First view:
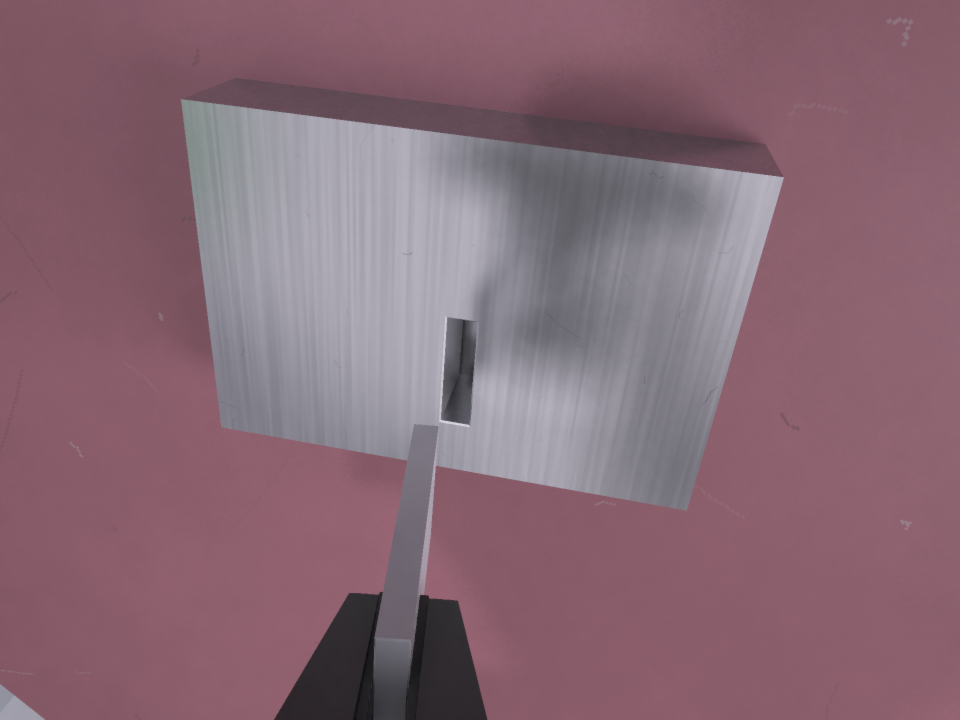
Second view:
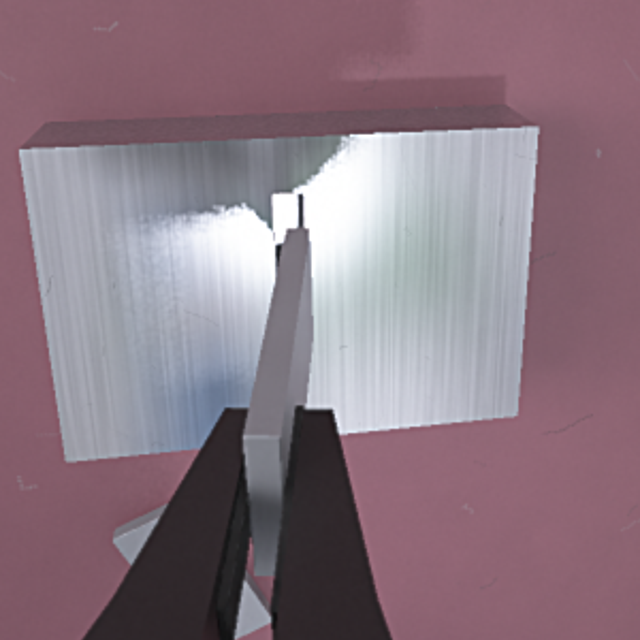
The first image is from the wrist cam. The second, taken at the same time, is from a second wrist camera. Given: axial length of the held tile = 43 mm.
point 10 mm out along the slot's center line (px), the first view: (446, 404)
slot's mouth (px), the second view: (290, 249)
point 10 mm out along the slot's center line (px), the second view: (293, 272)
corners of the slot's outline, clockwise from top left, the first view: (446, 318), (477, 323), (468, 425), (440, 420)
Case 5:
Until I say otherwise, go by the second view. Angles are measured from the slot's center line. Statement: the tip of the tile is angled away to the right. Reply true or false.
true
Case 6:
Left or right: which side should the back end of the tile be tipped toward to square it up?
Right
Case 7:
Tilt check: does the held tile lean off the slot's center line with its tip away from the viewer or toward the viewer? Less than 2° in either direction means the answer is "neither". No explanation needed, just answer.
toward
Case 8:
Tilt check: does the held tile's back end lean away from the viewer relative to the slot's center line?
yes
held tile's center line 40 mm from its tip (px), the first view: (393, 686)
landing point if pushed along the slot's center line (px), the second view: (290, 224)
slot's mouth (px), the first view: (458, 374)
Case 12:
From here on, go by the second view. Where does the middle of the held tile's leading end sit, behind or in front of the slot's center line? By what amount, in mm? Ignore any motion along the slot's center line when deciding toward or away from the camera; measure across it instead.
in front, 5.0 mm
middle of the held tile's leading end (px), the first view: (422, 480)
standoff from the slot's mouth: 24.5 mm
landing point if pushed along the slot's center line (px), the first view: (455, 396)
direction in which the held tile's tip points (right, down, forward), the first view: [0.01, -0.42, 0.91]
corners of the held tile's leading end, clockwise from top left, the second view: (286, 226), (310, 226), (313, 336), (290, 335)
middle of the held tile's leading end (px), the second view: (300, 283)
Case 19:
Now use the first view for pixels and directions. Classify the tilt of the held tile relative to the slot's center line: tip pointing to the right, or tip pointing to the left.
left
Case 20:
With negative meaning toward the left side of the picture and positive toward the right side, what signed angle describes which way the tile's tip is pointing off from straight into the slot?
-7°
